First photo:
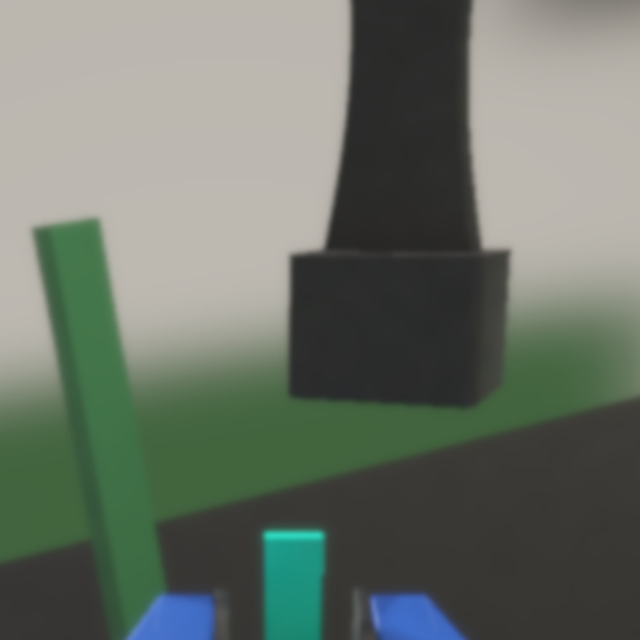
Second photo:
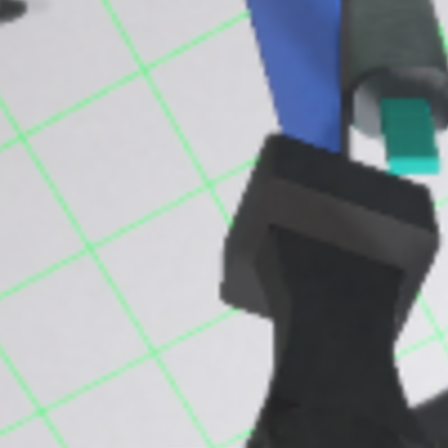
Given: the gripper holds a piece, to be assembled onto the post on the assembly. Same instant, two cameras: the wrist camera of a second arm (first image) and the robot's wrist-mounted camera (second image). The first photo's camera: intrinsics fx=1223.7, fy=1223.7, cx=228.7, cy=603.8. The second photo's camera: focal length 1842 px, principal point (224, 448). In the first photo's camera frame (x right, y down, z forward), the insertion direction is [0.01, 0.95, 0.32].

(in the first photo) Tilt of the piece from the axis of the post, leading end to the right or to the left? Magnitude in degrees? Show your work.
Leading end at (397, 393)
20 mm back along its center line: (406, 141)
If it were straight, that would be at (406, 141)
The difference has a component of 0.0 px to the right
At about 12.65 px/mm, that's 0.0 / 12.65 = 0.0 mm
Its rear end leans asin(0.0 / 20) = 0° that way
Answer: 0°
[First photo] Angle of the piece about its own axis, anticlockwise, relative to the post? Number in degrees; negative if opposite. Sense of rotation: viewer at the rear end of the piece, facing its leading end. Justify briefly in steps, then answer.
Across its leading end, its midline runs from (308, 388) to (490, 398)
Matched to the post, that would run from (303, 393) to (491, 392)
So it's rolled about 21° clockwise
Answer: -21
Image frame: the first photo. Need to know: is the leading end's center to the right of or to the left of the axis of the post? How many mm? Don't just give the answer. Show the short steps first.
Leading end at (397, 393), post at (293, 535)
Gap along the axis ≈ 12.4 mm
Pushed straight on, it lands at (392, 534)
Its miss has a component of 98.4 px to the right
Scale that way ≈ 11.38 px/mm
Offset = 98.4 / 11.38 = 8.6 mm
Answer: 8.6 mm right
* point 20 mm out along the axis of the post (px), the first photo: (295, 302)
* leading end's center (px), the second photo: (326, 218)
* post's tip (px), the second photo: (414, 167)
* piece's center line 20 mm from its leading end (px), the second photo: (332, 311)
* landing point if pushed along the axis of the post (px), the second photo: (323, 170)
